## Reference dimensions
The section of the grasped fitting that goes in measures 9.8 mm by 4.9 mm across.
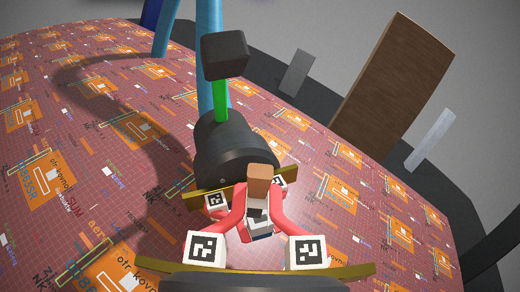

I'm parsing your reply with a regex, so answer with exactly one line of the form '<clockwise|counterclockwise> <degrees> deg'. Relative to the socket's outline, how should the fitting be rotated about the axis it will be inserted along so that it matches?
counterclockwise 21.2 deg
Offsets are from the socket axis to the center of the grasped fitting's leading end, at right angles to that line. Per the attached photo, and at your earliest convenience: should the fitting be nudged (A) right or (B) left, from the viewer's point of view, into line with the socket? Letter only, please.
A
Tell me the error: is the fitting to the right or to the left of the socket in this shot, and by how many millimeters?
To the left, 4.8 millimeters
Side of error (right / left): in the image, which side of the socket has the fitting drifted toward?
Left
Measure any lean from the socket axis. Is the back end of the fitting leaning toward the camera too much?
No
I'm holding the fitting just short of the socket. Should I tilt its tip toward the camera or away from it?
Away from the camera.
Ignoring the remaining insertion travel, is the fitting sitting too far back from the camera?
No.
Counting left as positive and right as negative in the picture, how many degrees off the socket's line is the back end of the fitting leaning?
-3.7°
